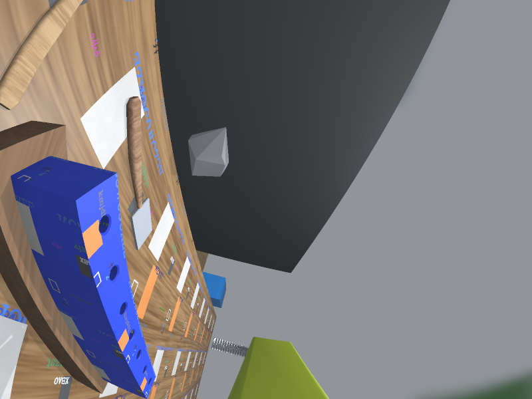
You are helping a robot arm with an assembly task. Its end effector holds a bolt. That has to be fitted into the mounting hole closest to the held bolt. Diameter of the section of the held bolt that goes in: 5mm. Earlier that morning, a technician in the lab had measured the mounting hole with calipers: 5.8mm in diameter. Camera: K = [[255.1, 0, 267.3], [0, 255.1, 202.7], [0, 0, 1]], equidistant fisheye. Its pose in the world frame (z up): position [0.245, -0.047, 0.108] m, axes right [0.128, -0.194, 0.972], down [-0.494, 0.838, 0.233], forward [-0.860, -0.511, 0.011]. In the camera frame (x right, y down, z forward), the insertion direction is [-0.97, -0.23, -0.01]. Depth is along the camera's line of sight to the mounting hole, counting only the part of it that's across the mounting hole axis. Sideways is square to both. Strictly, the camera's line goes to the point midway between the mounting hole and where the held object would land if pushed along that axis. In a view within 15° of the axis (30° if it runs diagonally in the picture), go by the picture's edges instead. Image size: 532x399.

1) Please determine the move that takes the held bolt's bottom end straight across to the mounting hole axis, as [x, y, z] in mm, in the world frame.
[-7.2, -1.1, 0.0]
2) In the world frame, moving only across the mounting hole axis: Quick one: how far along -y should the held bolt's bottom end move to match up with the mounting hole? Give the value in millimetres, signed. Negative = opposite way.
+1
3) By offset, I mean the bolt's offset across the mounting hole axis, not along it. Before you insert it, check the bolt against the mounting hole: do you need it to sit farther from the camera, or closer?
Farther
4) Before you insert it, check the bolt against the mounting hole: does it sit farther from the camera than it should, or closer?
Closer
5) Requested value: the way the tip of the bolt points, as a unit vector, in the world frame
[-0.04, -0.05, -1.00]
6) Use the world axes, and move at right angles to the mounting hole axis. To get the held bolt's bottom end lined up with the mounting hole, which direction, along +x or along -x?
-x
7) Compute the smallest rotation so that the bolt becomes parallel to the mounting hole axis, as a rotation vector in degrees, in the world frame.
[3, -2, 0]
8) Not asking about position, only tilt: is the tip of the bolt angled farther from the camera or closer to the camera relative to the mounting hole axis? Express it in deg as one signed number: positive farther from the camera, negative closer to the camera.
+2.0
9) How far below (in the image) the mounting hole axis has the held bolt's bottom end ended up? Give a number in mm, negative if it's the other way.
+1
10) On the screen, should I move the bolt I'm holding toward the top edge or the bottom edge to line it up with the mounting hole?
top
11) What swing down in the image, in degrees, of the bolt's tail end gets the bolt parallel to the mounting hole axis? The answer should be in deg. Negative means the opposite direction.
-2.8
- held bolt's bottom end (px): (212, 342)
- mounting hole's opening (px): (123, 309)
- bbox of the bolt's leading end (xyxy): [210, 336, 214, 348]
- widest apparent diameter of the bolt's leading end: 12 px
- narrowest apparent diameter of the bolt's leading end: 1 px
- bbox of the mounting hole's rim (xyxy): [120, 302, 127, 315]
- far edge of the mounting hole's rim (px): (126, 310)
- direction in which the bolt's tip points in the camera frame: [-0.97, -0.25, 0.04]
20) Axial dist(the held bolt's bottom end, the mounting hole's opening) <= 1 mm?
no
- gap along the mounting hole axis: 40 mm
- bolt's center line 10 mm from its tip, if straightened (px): (239, 349)
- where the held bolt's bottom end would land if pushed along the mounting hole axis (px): (116, 309)
